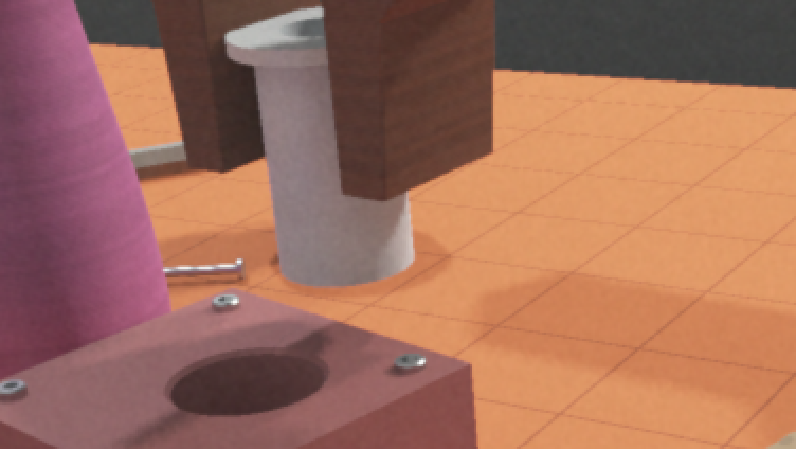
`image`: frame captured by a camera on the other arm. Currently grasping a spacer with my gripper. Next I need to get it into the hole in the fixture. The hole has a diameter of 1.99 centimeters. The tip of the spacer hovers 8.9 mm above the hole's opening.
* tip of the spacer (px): [347, 262]
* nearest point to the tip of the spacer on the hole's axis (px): [237, 315]
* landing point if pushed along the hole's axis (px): [354, 324]
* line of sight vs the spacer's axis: 70°
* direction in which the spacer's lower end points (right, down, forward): [0.09, 0.89, 0.44]
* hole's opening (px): [247, 380]
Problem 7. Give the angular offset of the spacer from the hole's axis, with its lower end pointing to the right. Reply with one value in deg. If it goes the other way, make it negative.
0
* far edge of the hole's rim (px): [245, 350]
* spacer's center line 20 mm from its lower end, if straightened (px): [331, 115]
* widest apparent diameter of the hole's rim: 156 px
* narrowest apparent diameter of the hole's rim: 61 px
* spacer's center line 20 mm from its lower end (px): [331, 115]
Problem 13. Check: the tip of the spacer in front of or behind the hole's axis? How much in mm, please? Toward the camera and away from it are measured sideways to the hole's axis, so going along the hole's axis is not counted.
14.5 mm behind
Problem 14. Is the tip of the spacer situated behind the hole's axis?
yes
